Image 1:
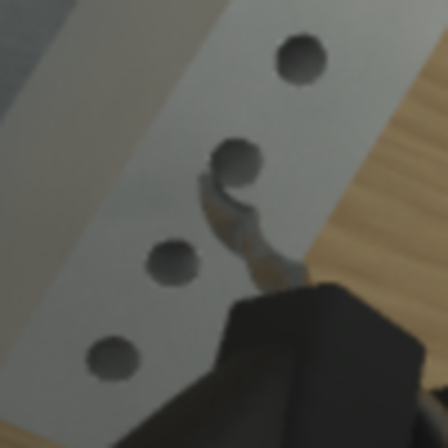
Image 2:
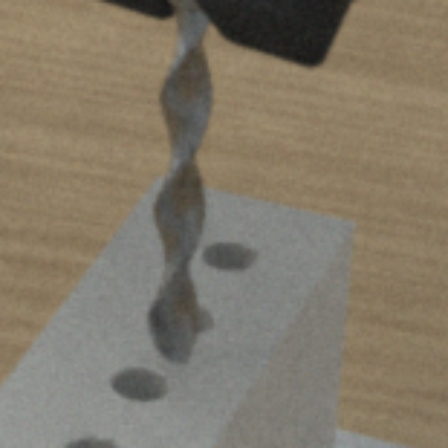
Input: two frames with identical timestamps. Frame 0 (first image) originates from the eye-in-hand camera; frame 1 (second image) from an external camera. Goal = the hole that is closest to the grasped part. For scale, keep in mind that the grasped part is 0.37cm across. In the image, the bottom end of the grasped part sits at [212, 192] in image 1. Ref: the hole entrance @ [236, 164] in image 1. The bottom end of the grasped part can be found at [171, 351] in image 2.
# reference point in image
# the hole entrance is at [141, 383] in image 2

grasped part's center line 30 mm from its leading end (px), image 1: [390, 398]
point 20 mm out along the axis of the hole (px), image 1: [343, 281]
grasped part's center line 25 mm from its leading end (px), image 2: [188, 55]
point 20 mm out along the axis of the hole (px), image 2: [153, 150]
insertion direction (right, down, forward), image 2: [0.01, 0.85, 0.52]
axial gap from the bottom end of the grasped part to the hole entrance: 1.7 mm
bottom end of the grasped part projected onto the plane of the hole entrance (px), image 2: [169, 369]
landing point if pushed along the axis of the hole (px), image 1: [205, 183]
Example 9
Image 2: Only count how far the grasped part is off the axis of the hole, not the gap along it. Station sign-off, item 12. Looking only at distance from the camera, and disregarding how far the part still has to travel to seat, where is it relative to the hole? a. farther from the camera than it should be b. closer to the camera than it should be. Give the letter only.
a
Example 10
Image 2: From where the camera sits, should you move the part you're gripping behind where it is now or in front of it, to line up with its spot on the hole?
In front
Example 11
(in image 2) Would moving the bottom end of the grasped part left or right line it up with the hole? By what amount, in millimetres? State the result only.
left, 2.0 mm
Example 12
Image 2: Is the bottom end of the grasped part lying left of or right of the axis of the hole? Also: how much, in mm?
right, 2.0 mm
